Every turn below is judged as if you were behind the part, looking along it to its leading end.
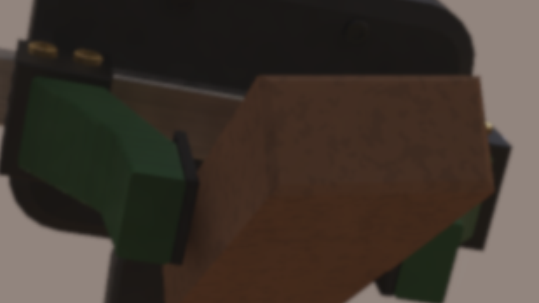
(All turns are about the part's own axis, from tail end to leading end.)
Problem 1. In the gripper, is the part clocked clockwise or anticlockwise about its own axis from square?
clockwise
